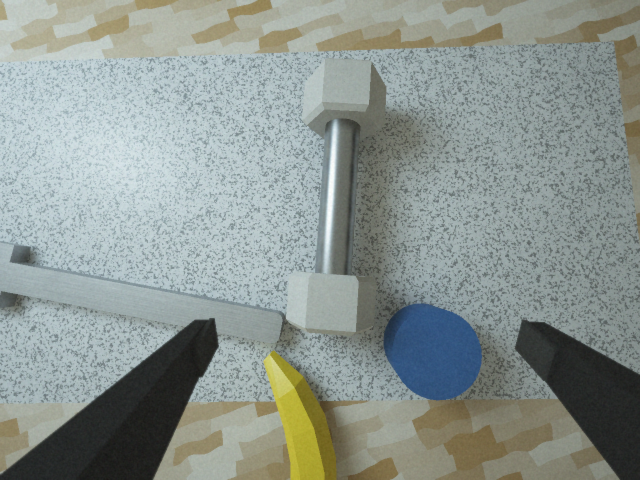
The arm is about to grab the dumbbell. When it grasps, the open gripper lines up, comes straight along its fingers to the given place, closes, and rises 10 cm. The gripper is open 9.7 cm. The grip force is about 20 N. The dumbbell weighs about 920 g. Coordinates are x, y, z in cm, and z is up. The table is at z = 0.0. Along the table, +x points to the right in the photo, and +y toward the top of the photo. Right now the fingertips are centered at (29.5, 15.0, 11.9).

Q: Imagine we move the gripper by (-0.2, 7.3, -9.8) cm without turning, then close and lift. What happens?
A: It's held firmly, and lifts cleanly.

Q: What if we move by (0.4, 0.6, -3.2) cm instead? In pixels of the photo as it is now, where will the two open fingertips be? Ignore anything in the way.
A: (253, 302) and (476, 304)

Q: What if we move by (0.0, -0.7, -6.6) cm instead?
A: (261, 319) and (439, 320)

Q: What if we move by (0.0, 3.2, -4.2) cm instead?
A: (252, 245) and (455, 245)

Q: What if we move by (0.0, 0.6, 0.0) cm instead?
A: (217, 314) and (516, 316)

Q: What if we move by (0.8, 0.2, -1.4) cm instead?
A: (253, 318) and (516, 319)

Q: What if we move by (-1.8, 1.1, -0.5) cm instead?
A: (173, 296) and (452, 297)
